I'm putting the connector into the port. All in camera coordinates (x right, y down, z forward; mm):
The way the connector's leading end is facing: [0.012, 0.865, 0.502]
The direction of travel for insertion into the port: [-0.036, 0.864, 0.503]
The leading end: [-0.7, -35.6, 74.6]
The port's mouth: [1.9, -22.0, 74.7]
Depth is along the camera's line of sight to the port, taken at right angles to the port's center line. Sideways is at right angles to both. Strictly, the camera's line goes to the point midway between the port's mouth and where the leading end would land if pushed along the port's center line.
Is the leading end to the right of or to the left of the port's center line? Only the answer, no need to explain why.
left
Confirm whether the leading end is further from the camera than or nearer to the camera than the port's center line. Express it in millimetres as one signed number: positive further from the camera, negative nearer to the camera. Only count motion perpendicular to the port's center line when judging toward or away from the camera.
6.6
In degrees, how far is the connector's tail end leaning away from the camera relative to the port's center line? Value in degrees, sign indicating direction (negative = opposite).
0
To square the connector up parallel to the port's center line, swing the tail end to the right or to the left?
right
